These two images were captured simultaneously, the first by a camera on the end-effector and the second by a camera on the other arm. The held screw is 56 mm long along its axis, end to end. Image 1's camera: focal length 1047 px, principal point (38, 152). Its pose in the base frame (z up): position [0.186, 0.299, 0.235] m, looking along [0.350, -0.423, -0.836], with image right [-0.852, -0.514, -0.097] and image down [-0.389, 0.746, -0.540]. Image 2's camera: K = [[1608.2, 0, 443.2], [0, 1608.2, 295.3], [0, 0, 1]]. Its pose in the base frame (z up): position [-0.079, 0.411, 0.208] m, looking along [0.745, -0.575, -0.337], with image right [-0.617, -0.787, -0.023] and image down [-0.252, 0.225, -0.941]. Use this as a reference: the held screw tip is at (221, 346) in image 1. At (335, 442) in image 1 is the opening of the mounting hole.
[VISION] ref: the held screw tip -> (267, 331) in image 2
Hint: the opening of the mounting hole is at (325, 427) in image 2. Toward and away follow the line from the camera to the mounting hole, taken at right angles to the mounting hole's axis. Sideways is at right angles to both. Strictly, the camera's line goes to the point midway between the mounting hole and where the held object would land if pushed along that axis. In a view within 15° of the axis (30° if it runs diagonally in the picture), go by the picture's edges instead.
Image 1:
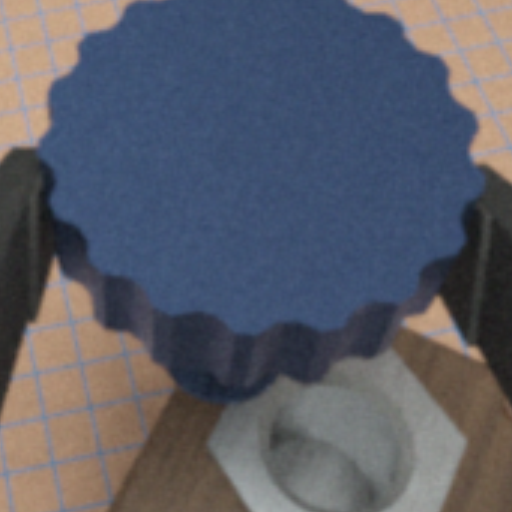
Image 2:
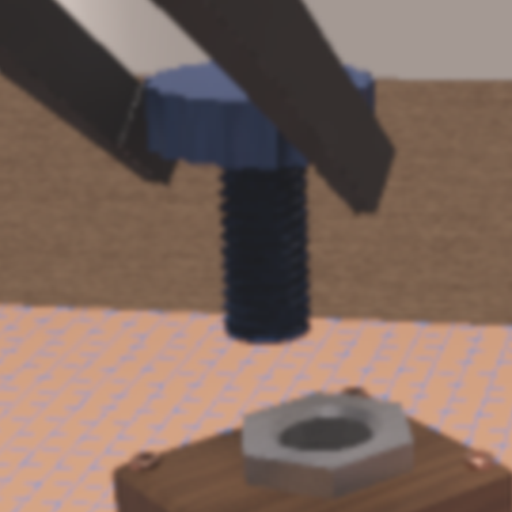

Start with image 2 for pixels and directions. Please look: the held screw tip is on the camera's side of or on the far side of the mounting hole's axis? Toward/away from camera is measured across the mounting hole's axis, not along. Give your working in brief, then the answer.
Image 2: tip at (267, 331), mounting hole at (325, 427)
Image 1: tip at (221, 346), mounting hole at (335, 442)
Let g be the gap along the axis, d the offset away from image 2's camera, and s the offset to the right in image 2
s ≈ -11.3 mm
In image 2 it looks 21.9 mm out along the axis: 0.91 g + 0.41 d + 0.01 s = 21.9
In image 1 it looks -20.8 mm across the axis (right is positive): -0.85 d + 0.53 s = -20.8
Solving: g = 16.3 mm, d = 17.4 mm
=> far side
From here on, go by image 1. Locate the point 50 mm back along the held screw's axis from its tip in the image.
(250, 165)
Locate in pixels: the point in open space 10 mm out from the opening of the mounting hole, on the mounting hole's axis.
(345, 422)
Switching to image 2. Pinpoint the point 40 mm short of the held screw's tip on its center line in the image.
(262, 154)
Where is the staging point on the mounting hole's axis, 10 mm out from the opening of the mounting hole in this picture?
(323, 384)
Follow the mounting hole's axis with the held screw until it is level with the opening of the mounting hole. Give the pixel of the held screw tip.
(271, 398)
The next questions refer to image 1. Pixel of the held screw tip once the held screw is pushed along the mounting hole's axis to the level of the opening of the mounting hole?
(216, 383)
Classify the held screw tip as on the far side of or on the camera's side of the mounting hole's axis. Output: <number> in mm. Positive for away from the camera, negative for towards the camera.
3.2
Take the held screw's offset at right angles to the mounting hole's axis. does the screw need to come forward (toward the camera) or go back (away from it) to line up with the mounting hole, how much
forward, 3.2 mm
